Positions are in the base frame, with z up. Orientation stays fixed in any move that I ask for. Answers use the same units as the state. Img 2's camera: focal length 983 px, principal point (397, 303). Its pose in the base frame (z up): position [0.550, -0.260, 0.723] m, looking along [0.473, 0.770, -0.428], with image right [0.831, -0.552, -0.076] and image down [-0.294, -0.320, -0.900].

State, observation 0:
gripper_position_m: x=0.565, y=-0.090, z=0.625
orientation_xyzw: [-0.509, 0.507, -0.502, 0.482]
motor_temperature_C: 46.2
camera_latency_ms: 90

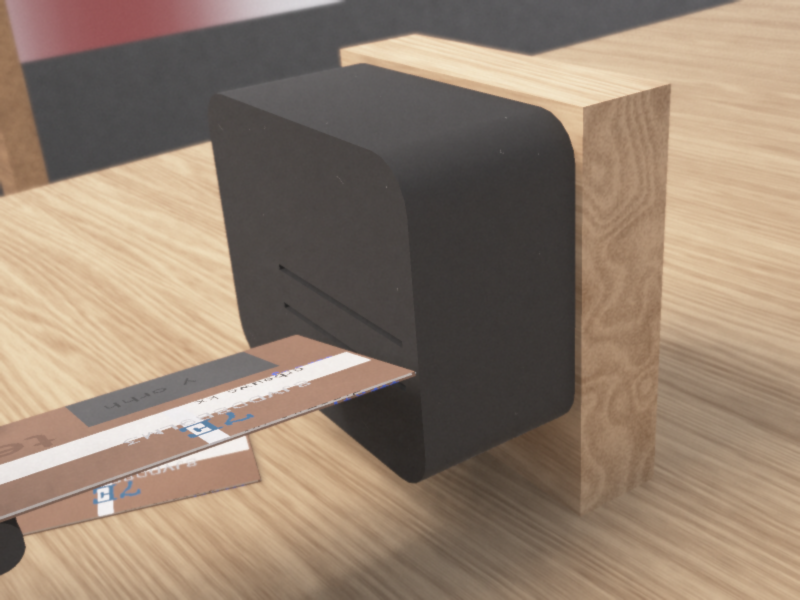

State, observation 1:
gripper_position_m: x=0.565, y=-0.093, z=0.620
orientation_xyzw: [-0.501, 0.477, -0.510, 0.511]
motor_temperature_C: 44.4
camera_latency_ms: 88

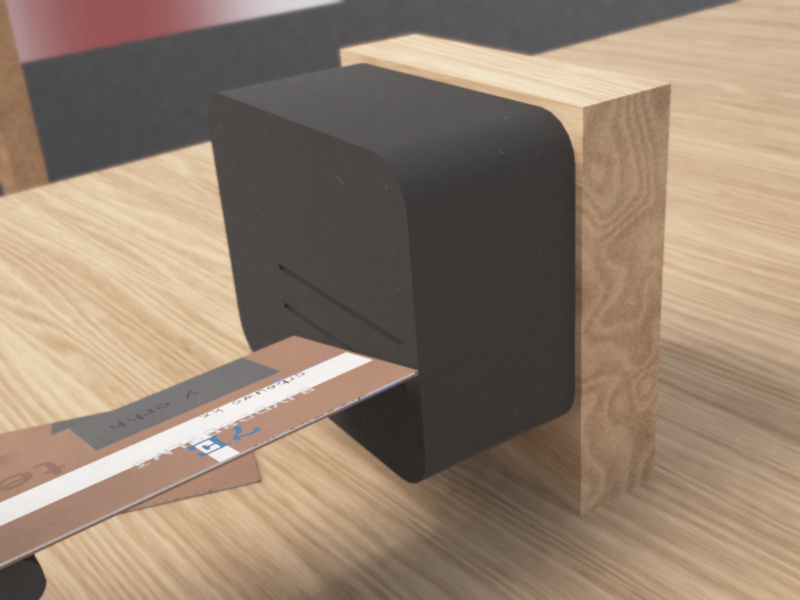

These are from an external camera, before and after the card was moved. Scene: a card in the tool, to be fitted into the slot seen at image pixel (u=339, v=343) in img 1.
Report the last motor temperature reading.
44.4 C
